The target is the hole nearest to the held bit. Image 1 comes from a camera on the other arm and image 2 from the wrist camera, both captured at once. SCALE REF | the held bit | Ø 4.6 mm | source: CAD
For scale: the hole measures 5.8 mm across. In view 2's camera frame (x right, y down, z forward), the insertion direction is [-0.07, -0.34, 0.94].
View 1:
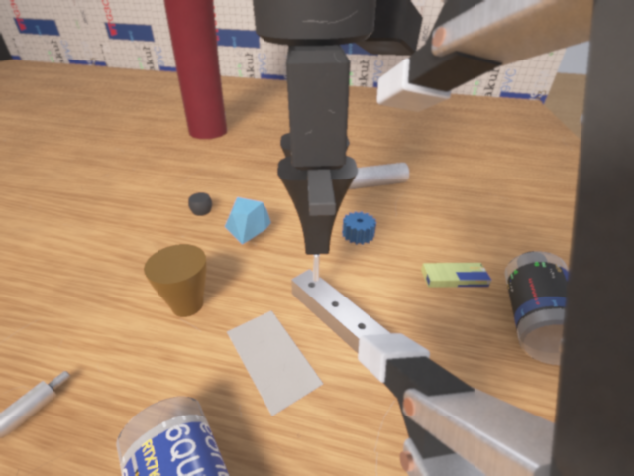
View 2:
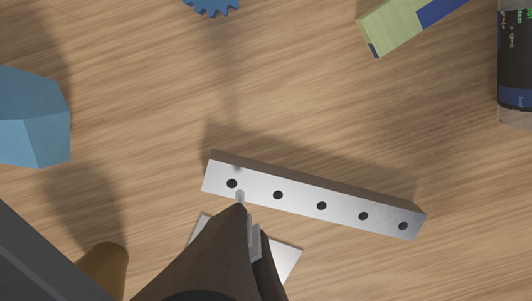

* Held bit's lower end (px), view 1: [316, 279]
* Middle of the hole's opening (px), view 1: [311, 284]
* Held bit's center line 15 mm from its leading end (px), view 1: [316, 263]
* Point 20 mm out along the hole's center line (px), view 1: [312, 264]
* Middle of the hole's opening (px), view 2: [231, 183]
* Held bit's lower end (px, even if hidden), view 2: [239, 193]
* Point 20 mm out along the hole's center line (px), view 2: [230, 202]
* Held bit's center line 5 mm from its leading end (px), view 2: [239, 197]
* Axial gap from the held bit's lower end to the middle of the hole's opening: 8.5 mm
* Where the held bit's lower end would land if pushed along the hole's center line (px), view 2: [240, 185]
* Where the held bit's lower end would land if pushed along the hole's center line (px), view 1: [315, 287]
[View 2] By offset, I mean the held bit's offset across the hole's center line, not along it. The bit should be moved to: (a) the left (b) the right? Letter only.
a
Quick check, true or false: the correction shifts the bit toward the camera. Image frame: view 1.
False
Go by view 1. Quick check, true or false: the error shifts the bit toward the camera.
True
